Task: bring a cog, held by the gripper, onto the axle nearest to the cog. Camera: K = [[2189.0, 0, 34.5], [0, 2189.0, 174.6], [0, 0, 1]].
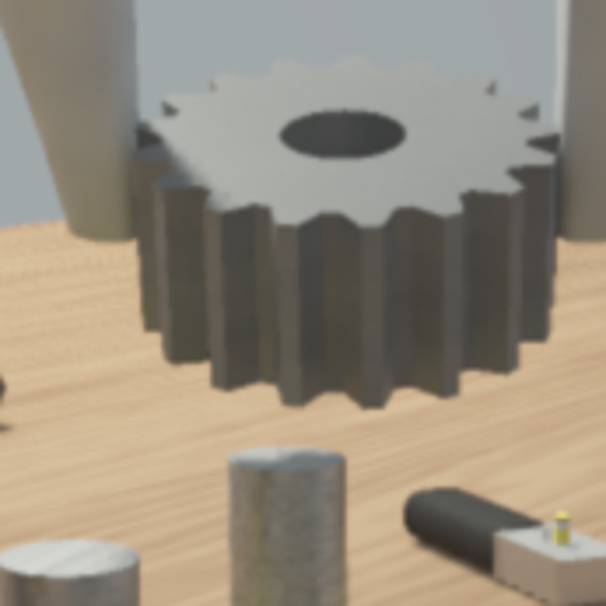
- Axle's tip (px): (286, 458)
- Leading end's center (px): (345, 306)
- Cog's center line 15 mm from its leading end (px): (343, 159)
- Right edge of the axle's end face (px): (346, 458)
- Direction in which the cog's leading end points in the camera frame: [0.07, 0.91, 0.41]
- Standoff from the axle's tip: 14 mm
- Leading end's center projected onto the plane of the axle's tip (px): (347, 457)
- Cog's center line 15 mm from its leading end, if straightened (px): (342, 145)
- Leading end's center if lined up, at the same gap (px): (283, 307)
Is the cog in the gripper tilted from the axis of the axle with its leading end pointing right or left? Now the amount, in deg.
0°
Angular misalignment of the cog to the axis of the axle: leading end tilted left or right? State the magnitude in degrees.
0°
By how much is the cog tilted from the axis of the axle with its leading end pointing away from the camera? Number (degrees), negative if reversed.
+20
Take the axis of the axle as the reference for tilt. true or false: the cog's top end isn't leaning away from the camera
true
